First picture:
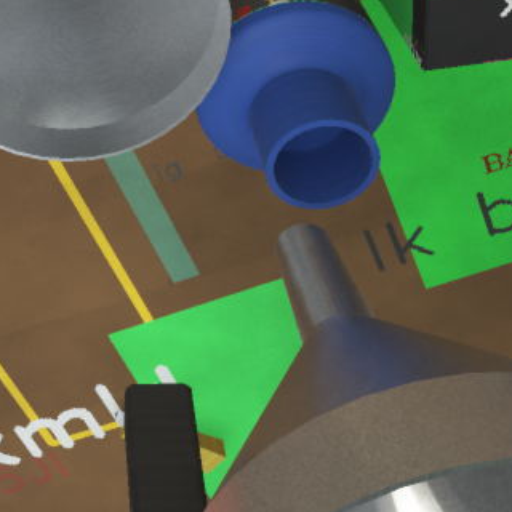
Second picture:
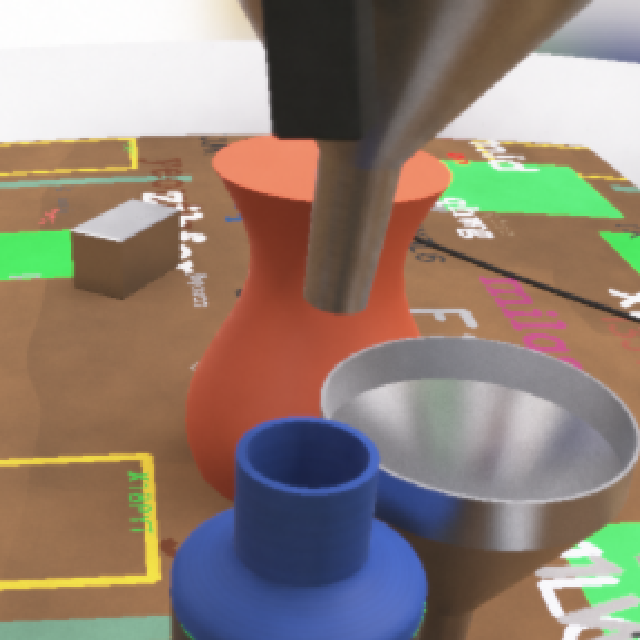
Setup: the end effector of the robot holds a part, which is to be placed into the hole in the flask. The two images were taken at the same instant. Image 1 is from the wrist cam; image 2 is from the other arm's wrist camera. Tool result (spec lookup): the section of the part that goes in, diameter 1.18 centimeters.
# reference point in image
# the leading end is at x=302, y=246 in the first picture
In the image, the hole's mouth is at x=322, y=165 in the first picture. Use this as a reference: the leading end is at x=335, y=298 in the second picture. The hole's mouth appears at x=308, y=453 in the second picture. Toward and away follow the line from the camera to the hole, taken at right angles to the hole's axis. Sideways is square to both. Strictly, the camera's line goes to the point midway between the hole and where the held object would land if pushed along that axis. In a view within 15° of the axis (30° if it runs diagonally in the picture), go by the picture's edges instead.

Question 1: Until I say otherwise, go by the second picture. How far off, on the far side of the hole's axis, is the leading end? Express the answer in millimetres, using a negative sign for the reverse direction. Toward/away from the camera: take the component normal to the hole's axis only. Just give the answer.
+8.6
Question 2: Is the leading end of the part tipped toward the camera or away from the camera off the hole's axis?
Away
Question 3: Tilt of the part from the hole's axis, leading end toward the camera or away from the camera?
Away
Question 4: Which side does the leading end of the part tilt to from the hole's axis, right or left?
Left
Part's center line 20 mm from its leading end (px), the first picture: x=338, y=330
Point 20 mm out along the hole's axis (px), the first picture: x=352, y=240
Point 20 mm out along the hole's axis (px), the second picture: x=316, y=333
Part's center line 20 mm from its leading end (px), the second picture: x=358, y=173
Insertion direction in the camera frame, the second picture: [-0.01, 0.78, 0.62]
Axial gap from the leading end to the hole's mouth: 21.7 mm
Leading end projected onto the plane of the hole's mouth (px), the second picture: x=325, y=424
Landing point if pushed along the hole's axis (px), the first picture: x=275, y=164
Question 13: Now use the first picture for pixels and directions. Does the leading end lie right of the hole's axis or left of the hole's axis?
Left
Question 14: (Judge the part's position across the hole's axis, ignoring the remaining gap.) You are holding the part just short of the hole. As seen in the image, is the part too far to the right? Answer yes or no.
No
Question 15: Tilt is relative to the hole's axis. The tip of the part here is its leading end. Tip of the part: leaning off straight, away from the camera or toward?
Away
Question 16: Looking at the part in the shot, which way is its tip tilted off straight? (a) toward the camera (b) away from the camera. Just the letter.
b
